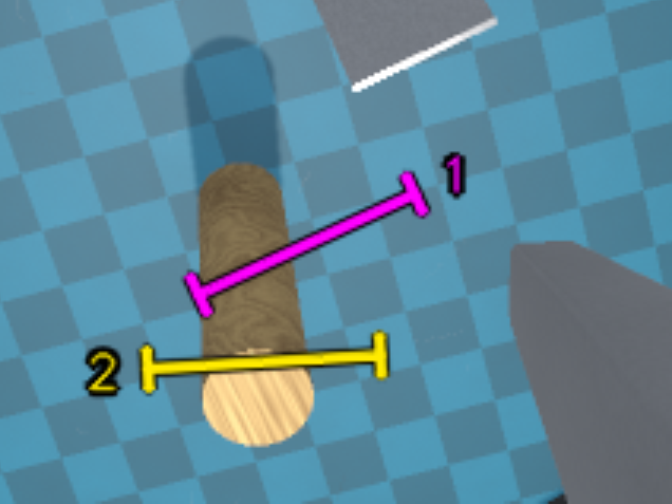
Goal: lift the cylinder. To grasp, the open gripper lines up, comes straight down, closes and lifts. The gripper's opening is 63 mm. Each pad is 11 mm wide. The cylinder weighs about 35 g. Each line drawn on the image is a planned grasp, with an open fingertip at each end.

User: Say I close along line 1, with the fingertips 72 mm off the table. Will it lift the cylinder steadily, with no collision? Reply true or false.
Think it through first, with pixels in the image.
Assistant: Open fingertips: (198, 294) and (414, 194)
Way in: a finger hits the cylinder at (209, 376).
Answer: false
